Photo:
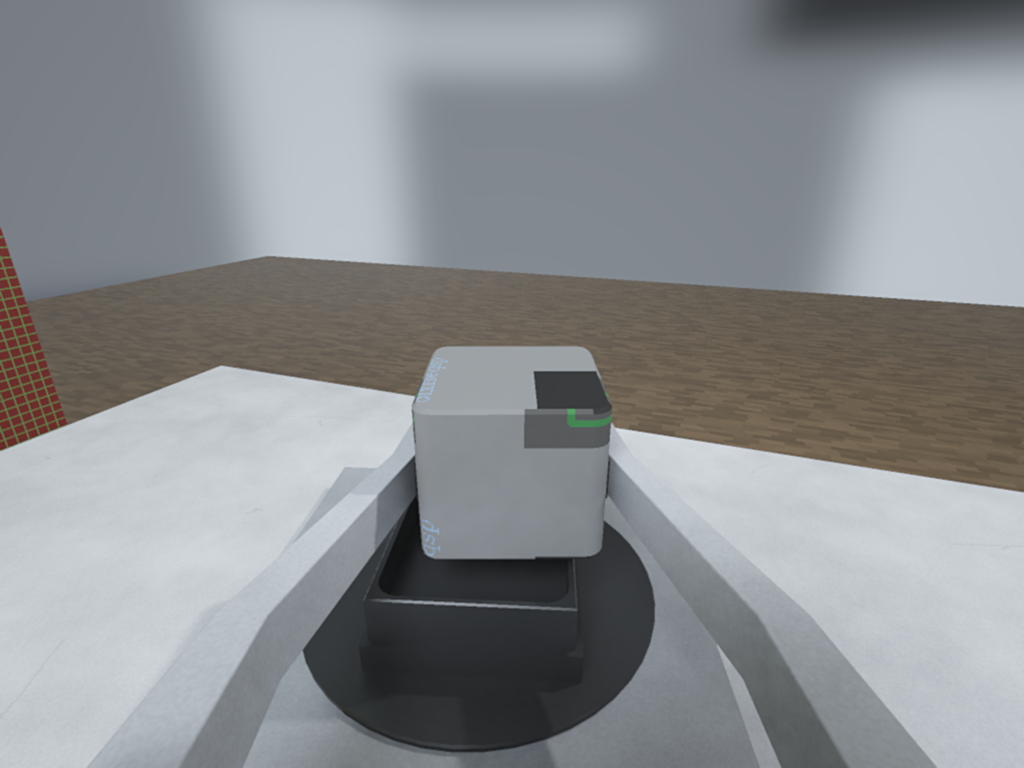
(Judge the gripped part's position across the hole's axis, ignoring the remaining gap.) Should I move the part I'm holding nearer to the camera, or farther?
I should move it nearer.
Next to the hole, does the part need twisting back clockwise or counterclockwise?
clockwise
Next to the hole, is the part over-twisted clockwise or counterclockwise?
counterclockwise
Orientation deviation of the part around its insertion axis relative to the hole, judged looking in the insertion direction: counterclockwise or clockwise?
counterclockwise
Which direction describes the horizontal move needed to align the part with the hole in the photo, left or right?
Left
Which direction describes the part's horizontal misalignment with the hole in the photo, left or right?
Right
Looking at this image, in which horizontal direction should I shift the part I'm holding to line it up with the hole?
To the left.
